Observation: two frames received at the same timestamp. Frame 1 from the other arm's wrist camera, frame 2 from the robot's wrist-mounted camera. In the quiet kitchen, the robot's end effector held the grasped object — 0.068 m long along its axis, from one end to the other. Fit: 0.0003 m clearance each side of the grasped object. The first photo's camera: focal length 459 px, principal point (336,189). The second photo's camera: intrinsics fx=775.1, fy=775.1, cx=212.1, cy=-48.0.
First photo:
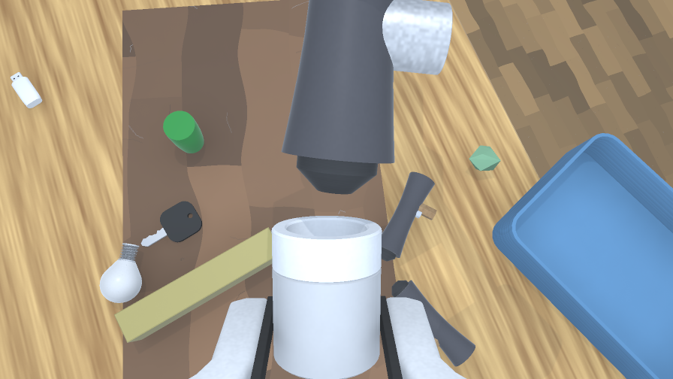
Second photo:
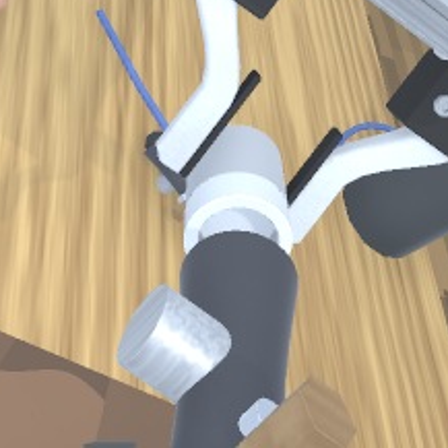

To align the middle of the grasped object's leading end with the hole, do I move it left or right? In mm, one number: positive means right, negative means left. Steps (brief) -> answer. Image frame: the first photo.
Leading end at (334,191), hole at (326,226)
Gap along the axis ≈ 7.1 mm
Pushed straight in, it lands at (334,228)
Its miss has a component of 7.6 px right
Scale that way ≈ 5.26 px/mm
Offset = 7.6 / 5.26 = 1.4 mm
So: -1.4
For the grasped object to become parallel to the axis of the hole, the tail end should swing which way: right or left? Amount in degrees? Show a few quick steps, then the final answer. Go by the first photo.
Leading end at (334,191)
30 mm back along its center line: (350,23)
If it were straight, that would be at (335,22)
The difference has a component of 15.7 px right
At about 5.67 px/mm, that's 15.7 / 5.67 = 2.8 mm
Its tail end leans asin(2.8 / 30) = 5° that way, so its leading end points left
So: Left, 5°
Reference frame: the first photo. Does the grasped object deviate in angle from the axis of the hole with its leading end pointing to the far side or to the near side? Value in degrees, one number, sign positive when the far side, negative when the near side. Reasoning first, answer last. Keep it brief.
Leading end at (334,191)
30 mm back along its center line: (350,23)
If it were straight, that would be at (335,22)
The difference has a component of 0.3 px to the far side
At about 1.22 px/mm, that's 0.3 / 1.22 = 0.2 mm
Its tail end leans asin(0.2 / 30) = 0° that way
So: 0
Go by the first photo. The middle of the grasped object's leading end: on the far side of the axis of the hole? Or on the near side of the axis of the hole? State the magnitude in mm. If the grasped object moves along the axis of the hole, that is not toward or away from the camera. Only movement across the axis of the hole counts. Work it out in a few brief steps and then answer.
The first photo: leading end at (334,191), hole at (326,226)
The second photo: leading end at (240,257), hole at (238,242)
Let g be the gap along the axis, d the offset away from the first photo's camera, and s the offset to the right in the first photo
s ≈ 1.4 mm
In the first photo it looks 6.5 mm out along the axis: 0.97 g + 0.22 d = 6.5
In the second photo it looks 0.3 mm across the axis (right is positive): -0.66 d - 0.75 s = 0.3
Solving: g = 7.2 mm, d = -2.0 mm
So: Near side, 2.0 mm
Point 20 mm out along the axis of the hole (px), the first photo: (326,120)
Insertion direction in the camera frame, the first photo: [0.00, 0.99, 0.14]
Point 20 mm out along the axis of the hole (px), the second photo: (241,323)
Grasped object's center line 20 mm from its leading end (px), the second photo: (234,340)
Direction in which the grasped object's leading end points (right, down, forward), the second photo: [0.08, -0.27, 0.96]
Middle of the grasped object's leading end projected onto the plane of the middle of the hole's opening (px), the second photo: (239,231)
